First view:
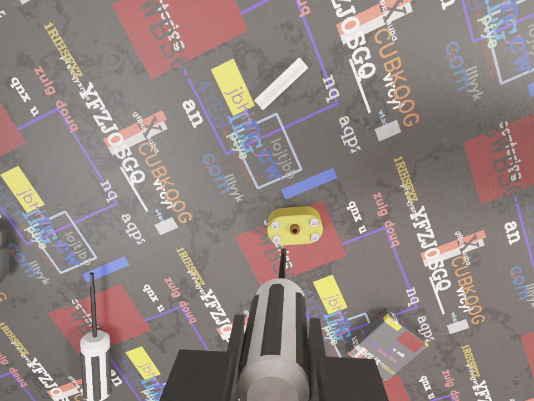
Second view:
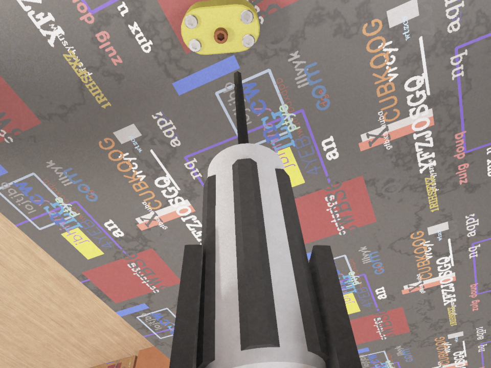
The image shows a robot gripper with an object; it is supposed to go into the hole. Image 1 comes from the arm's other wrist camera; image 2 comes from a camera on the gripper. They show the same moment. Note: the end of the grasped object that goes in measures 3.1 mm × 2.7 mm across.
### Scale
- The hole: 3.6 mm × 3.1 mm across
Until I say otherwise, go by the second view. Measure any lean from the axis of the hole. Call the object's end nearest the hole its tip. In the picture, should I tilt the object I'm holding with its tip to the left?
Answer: No
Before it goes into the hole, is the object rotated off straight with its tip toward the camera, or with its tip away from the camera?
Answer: It's rotated with its tip toward the camera.
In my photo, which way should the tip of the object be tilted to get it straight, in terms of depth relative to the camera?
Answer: Away from the camera
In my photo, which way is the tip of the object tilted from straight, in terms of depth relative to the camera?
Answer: Toward the camera
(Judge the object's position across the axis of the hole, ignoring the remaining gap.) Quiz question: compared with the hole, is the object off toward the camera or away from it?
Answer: Away from it
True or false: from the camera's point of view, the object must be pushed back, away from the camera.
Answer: False
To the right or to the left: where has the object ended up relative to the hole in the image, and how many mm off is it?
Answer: To the right, 7 mm
